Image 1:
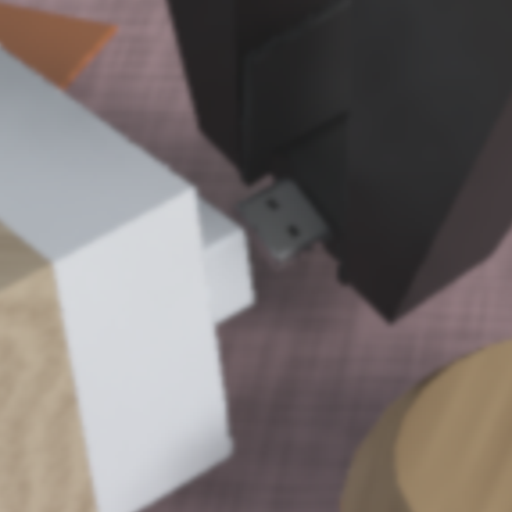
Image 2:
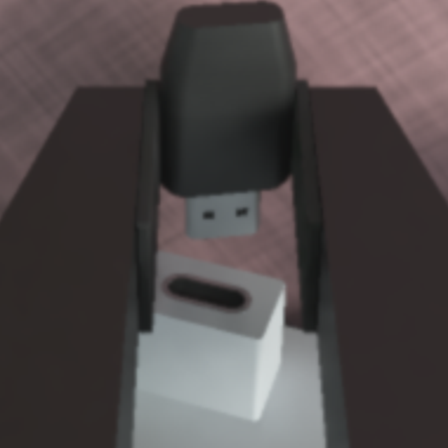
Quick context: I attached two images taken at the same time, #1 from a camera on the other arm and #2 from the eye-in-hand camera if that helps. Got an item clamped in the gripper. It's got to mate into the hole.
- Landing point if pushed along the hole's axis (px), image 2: [220, 273]
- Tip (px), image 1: [254, 237]

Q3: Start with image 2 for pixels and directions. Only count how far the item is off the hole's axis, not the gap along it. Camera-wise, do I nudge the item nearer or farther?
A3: nearer
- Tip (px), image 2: [222, 231]
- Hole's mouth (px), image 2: [206, 293]
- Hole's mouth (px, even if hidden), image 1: [202, 234]
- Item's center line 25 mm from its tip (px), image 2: [229, 33]

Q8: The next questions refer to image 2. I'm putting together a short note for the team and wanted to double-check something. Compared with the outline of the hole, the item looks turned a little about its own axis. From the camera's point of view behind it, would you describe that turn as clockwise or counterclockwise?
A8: Counterclockwise
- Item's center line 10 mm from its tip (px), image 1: [330, 195]

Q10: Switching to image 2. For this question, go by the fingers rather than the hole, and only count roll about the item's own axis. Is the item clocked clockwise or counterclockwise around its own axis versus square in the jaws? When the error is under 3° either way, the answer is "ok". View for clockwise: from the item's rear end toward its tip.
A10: Counterclockwise
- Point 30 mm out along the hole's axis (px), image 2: [214, 56]
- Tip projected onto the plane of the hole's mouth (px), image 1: [209, 263]
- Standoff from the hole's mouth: 5.8 mm
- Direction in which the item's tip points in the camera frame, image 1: [-0.78, 0.42, -0.46]
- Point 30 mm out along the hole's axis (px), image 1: [429, 109]

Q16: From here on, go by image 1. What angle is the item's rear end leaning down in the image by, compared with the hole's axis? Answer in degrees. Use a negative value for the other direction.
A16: 0
